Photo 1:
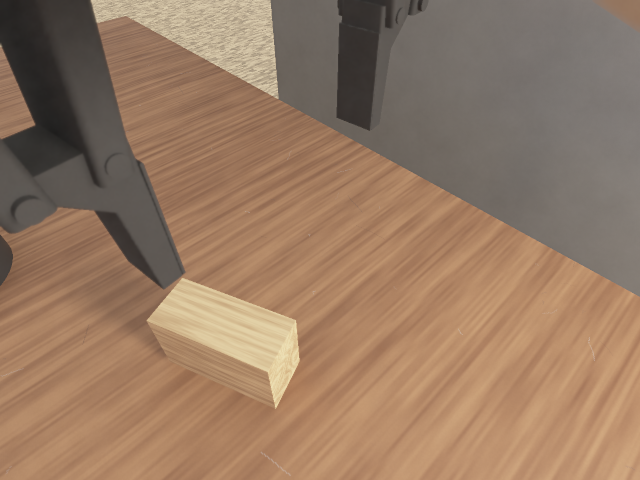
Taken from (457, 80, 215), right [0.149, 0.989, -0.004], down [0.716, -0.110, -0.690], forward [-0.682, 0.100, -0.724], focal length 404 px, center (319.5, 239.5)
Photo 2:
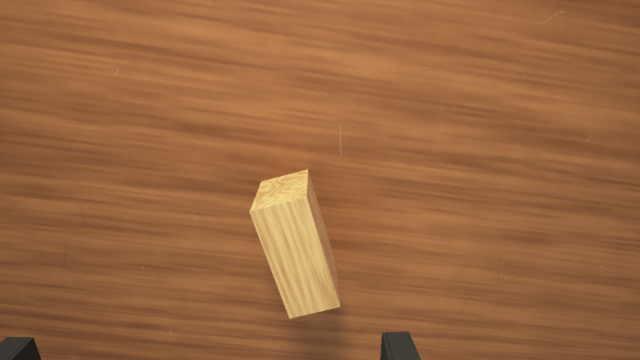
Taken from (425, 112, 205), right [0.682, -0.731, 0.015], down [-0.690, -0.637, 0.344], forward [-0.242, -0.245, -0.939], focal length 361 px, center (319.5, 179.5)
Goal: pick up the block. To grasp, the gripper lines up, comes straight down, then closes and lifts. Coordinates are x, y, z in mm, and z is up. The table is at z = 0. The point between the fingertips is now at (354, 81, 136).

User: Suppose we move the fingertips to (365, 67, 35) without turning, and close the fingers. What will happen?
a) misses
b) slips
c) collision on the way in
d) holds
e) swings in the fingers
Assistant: d
